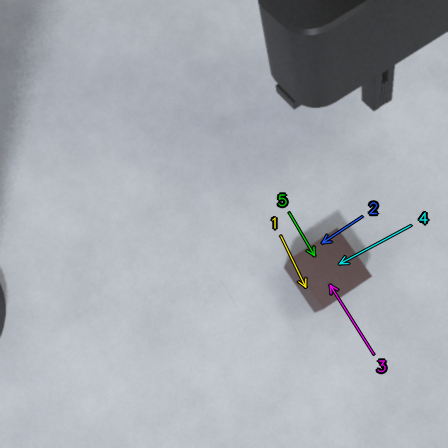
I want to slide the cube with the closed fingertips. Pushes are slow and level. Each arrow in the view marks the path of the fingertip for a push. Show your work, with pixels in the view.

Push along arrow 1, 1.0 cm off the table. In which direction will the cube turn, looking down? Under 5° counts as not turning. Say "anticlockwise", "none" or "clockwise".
Center of mass: [325, 271]
Path: [280, 235] to [305, 287]
Looking along the push, its line passes 1.4 cm right of the center of mass.
Pushing on the right turns it counterclockwise.
Answer: anticlockwise
